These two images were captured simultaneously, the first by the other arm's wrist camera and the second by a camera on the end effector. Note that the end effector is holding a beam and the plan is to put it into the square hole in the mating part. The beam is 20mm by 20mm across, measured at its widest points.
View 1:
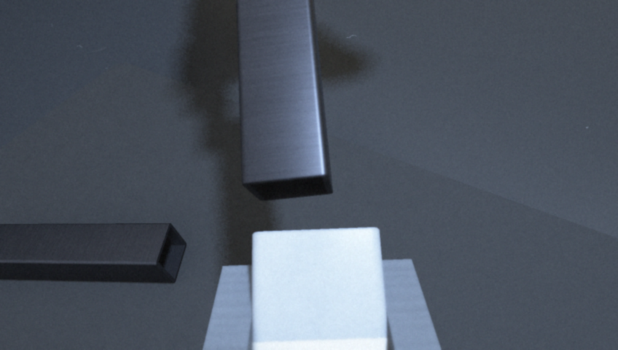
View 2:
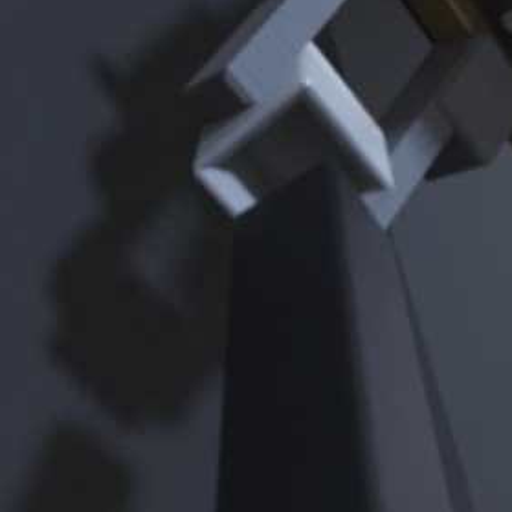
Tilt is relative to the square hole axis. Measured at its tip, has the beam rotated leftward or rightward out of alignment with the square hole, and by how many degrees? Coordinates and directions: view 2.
Leftward, 2°
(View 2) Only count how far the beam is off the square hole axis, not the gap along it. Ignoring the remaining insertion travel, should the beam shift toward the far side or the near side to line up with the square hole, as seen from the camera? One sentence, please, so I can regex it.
It should shift toward the near side.
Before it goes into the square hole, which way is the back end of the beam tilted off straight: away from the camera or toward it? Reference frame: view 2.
The back end is tilted 2° away from the camera.
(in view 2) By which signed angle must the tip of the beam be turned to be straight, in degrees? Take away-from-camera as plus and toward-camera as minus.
+2°
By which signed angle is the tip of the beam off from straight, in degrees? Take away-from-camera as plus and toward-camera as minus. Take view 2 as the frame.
-2°
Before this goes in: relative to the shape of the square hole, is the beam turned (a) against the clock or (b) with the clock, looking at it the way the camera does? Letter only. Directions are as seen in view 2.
b
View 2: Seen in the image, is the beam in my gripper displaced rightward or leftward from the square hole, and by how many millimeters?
Rightward, 3.5 mm
